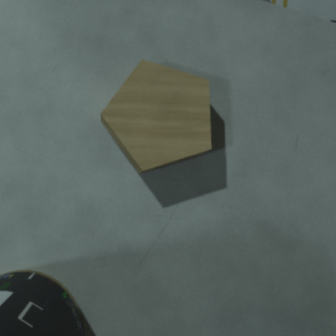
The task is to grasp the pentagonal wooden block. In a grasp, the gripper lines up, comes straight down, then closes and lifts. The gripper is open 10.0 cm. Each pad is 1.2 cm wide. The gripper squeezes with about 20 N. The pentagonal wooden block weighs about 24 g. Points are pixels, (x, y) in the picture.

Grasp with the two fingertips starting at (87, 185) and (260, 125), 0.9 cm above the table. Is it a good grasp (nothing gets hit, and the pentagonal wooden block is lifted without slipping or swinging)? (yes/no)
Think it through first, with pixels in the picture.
Way in: clear.
The fingers overlap it by 0.8 cm from their tips.
Width at the pads: 4.2 cm
Once gripped, the pads press on it about 20° from head-on.
Weight: about 24 g
Center of mass: (158, 117), 2.3 cm horizontally from the middle of where it's gripped
The pads can hold that.
Answer: yes
